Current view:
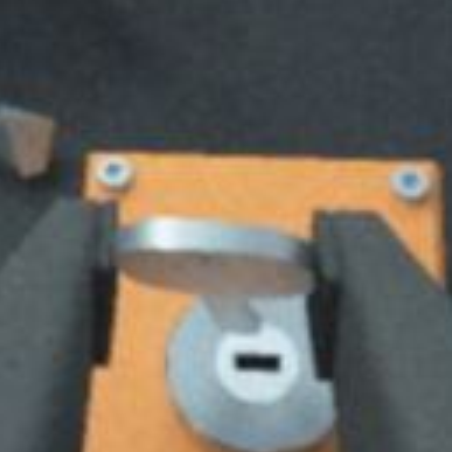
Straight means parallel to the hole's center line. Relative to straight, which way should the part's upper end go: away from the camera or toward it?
Its upper end should go away from the camera.

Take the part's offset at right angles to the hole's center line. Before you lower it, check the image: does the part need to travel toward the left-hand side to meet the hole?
No

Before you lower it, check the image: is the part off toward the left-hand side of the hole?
Yes

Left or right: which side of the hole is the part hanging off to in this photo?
left

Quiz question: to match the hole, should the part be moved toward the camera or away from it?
Toward it

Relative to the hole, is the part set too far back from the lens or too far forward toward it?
Too far back from the lens, 1.7 mm.

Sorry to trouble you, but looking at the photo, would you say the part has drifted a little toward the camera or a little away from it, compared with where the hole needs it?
away

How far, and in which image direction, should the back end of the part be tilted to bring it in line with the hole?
4.6° to the right

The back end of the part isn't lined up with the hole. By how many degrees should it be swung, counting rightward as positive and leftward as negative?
+4.6°

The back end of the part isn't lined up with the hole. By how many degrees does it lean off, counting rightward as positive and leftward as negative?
-4.6°
